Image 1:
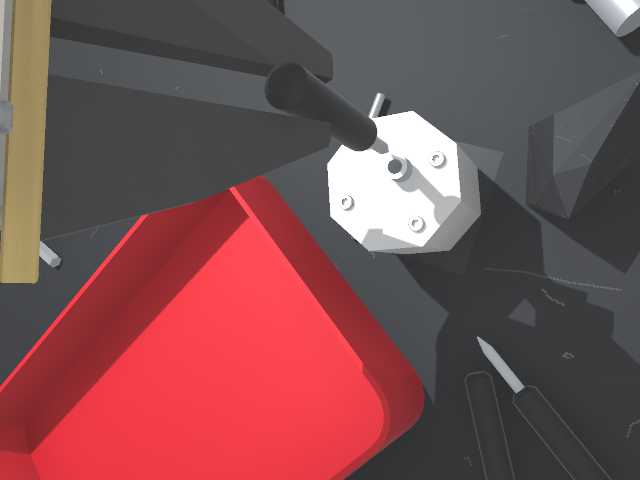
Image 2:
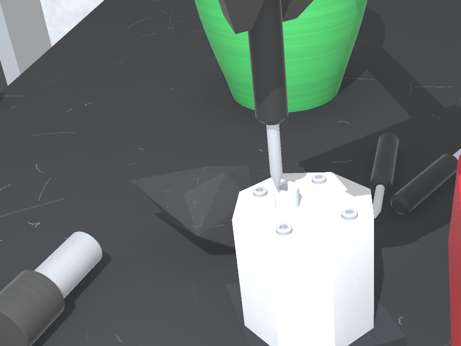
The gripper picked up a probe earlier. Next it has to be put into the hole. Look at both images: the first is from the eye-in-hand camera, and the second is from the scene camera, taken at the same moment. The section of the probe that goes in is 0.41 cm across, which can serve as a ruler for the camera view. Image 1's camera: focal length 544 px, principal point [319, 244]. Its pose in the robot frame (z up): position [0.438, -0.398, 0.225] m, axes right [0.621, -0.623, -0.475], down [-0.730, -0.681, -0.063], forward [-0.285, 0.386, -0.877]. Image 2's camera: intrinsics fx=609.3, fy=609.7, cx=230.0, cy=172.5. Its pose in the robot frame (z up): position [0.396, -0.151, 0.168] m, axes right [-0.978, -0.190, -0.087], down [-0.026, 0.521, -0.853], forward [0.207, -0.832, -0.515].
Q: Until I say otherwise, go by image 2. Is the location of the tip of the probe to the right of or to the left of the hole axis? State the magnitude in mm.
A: Left, 3 mm
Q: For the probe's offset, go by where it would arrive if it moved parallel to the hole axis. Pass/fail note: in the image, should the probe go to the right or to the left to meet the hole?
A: To the right
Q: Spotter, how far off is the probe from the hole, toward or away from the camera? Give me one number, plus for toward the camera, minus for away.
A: +4 mm
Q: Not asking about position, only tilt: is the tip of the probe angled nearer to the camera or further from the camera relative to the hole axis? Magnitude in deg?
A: 0 degrees
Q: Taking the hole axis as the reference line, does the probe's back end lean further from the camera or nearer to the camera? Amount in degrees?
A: 0 degrees
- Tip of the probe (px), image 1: [387, 151]
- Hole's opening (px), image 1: [394, 166]
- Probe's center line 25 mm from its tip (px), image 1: [362, 134]
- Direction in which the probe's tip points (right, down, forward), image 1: [0.41, 0.04, 0.91]
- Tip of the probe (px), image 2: [277, 189]
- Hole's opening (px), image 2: [286, 187]
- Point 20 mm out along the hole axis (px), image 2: [282, 133]
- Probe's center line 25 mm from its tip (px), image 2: [272, 120]
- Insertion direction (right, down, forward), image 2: [0.10, 0.89, 0.45]
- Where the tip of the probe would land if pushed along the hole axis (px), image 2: [278, 193]
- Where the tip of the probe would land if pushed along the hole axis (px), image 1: [389, 152]
